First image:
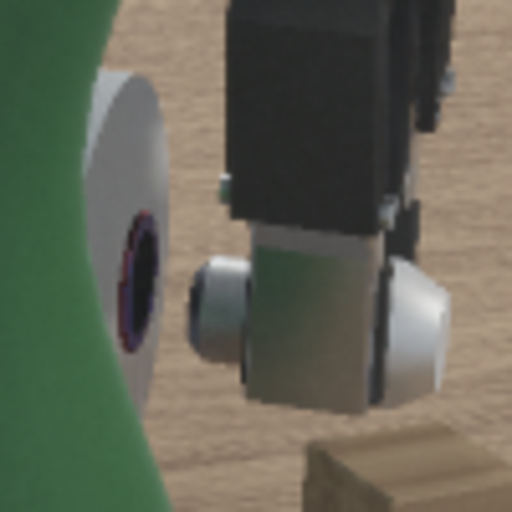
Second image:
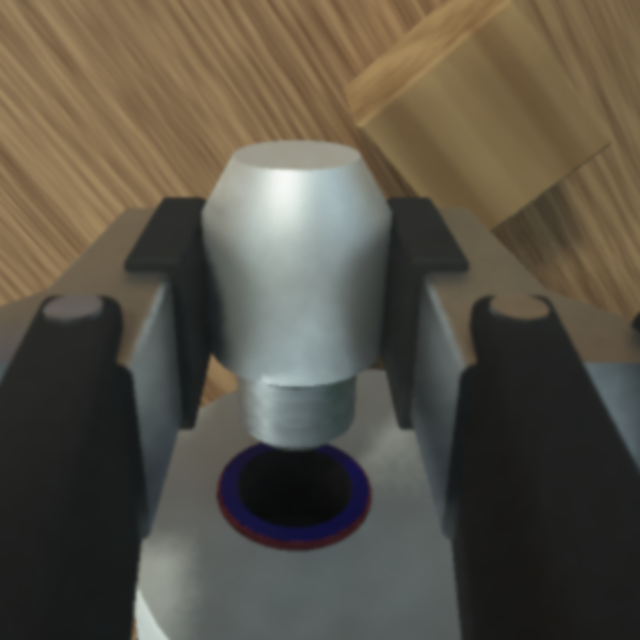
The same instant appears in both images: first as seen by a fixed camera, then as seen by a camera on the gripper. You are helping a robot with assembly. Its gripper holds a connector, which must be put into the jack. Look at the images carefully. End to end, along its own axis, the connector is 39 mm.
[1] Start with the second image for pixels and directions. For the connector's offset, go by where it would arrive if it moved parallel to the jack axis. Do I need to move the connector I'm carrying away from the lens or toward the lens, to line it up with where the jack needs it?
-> I need to move it toward the lens.
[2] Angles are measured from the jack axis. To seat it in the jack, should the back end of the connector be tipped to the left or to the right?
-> right
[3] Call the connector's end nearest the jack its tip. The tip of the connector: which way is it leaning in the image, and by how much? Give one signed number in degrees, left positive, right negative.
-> -2°
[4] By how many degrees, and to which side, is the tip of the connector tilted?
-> 2° to the right
